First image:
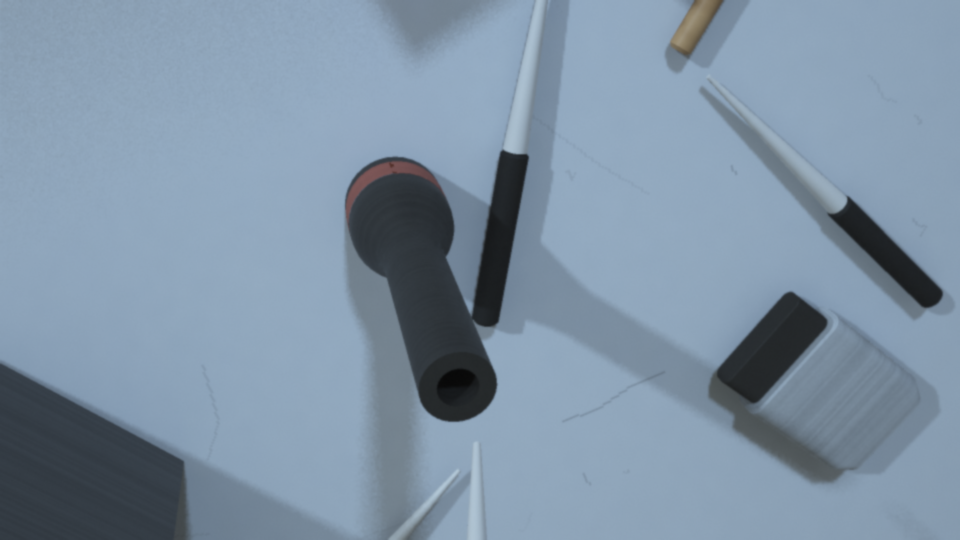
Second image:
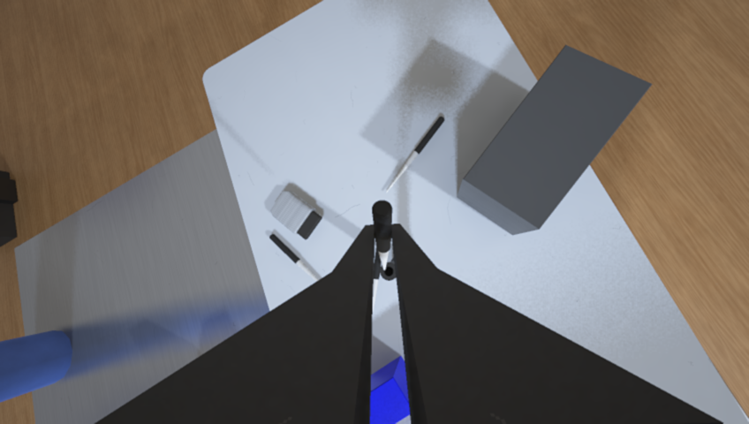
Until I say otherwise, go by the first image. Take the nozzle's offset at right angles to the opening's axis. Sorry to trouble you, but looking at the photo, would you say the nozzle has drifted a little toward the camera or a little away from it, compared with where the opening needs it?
away
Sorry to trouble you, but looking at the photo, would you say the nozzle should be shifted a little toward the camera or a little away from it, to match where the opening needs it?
toward
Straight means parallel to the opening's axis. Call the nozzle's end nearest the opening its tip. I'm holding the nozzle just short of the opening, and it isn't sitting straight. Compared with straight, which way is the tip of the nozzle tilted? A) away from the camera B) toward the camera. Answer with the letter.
B
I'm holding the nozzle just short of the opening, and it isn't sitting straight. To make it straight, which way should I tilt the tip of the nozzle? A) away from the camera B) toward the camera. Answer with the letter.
A
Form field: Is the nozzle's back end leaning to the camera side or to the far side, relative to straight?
The back end leans 12° to the far side.
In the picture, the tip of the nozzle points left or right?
right
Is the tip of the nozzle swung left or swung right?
It's swung right.
